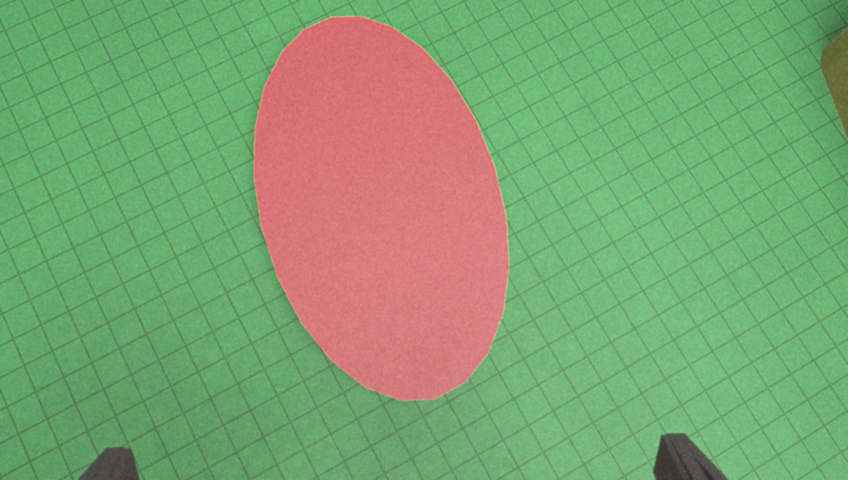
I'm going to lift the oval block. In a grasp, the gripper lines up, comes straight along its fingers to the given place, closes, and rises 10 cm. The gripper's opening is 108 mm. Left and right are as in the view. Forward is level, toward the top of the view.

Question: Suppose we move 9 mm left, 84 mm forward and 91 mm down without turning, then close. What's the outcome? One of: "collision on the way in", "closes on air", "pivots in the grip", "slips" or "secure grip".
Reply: secure grip

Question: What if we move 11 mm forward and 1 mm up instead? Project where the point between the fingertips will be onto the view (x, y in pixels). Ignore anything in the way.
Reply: (401, 404)

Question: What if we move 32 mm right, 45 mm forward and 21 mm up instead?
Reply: (566, 230)

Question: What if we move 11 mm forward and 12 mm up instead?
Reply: (401, 405)

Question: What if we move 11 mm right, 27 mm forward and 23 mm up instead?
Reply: (461, 316)

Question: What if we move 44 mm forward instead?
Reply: (402, 254)

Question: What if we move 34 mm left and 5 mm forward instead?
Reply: (238, 434)

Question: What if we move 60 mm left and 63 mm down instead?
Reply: (198, 438)

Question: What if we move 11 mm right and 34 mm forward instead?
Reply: (453, 297)
